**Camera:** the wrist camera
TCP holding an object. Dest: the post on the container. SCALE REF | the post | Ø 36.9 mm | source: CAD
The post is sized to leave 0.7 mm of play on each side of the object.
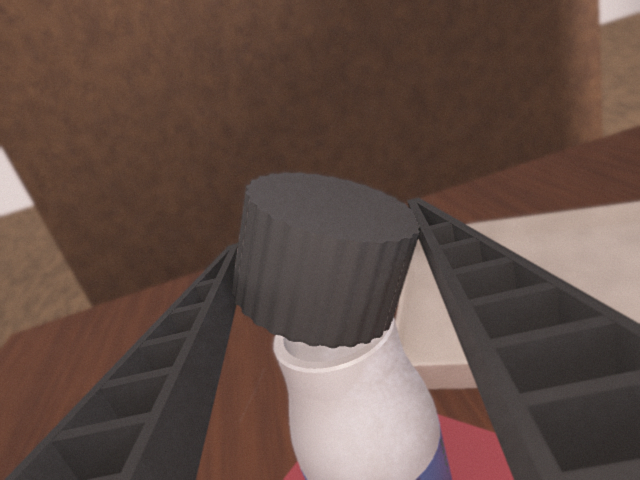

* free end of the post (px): (332, 326)
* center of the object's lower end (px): (313, 296)
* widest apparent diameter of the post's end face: 120 px
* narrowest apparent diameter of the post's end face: 69 px
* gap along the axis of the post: 16 mm
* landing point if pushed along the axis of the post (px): (329, 343)

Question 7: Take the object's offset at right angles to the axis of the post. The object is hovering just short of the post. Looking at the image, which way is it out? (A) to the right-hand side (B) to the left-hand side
B

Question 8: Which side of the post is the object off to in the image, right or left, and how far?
Left, 2 mm

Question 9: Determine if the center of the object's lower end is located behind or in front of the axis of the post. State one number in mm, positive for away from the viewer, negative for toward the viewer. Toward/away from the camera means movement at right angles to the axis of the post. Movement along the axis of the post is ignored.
-7

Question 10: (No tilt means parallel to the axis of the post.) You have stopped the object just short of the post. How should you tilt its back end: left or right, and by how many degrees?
Left, 27°

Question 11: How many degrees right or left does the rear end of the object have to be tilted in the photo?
27° left.
